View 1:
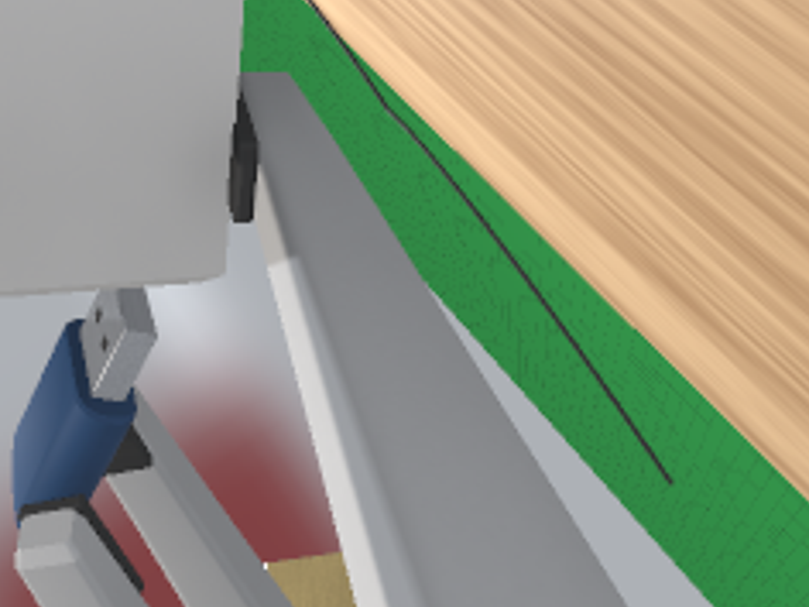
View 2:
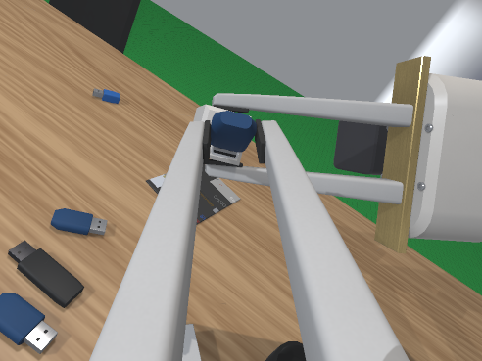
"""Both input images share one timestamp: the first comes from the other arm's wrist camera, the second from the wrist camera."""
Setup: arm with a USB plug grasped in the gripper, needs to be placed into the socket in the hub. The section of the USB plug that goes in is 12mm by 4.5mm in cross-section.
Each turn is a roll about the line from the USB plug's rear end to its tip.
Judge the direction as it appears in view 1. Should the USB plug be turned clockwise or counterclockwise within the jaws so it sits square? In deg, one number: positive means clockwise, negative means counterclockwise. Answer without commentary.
13

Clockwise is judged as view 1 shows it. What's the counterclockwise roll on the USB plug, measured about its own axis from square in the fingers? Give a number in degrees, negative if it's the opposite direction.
13

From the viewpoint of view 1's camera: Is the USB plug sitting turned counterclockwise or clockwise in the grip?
counterclockwise
